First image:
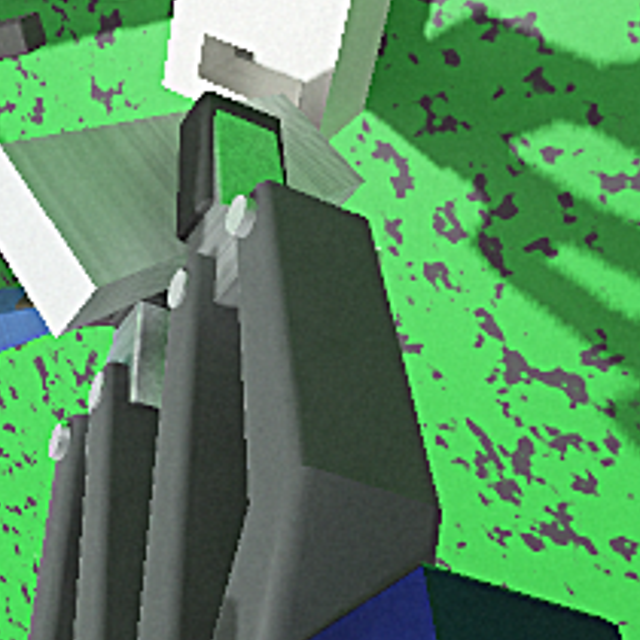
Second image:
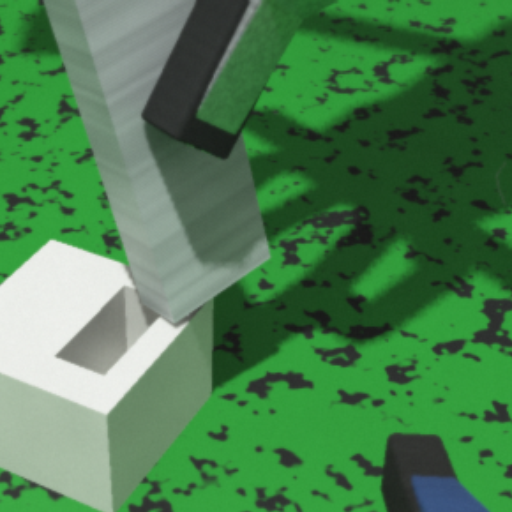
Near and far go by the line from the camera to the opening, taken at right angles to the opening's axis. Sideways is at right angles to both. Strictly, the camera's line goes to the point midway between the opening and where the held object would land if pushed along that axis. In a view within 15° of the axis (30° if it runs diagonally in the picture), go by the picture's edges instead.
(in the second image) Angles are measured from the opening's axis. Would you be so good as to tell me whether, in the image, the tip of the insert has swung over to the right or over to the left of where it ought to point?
It has swung 13° over to the right.
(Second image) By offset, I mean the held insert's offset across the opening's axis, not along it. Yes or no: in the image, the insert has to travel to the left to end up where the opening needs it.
Yes
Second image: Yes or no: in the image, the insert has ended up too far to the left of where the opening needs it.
No
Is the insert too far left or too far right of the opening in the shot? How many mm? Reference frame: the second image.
Right, 17.0 mm
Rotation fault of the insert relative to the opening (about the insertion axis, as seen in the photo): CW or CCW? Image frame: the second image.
CW
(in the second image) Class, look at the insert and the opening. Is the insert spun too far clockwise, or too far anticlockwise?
clockwise
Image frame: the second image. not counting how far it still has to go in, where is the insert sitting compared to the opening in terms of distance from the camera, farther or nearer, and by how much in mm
farther, 10.1 mm
